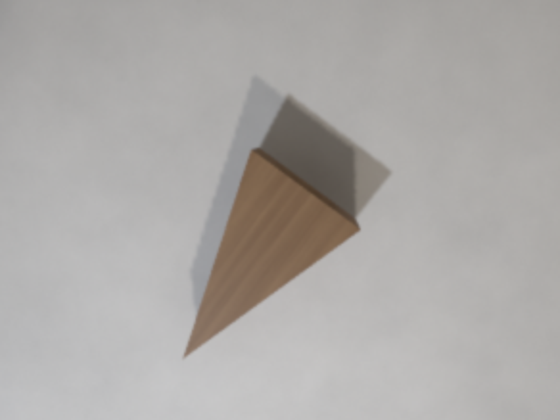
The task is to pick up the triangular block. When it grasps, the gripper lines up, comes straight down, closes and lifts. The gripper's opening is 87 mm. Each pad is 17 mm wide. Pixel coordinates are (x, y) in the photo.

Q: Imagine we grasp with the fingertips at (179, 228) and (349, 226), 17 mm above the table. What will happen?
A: A finger hits the triangular block on the way in.
